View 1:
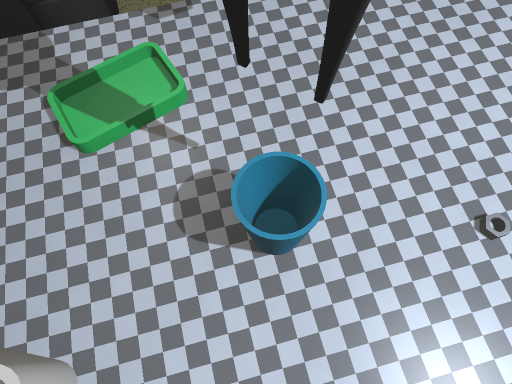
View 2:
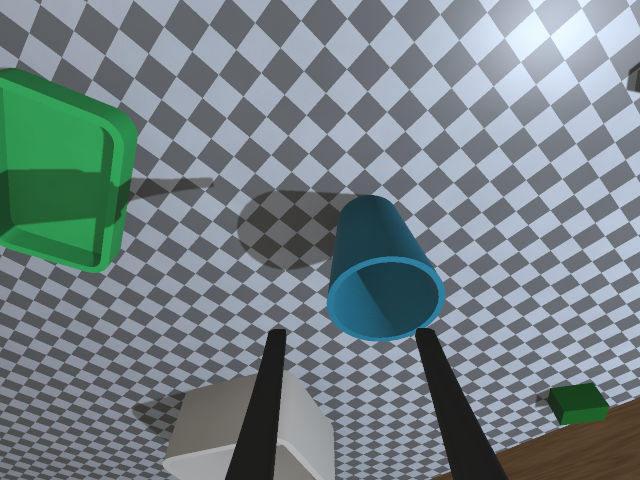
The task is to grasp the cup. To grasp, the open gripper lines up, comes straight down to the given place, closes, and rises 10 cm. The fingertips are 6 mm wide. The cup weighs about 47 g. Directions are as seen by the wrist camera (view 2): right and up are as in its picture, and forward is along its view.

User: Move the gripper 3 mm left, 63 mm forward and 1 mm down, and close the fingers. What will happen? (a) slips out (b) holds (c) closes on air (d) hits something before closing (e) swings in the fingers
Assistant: c
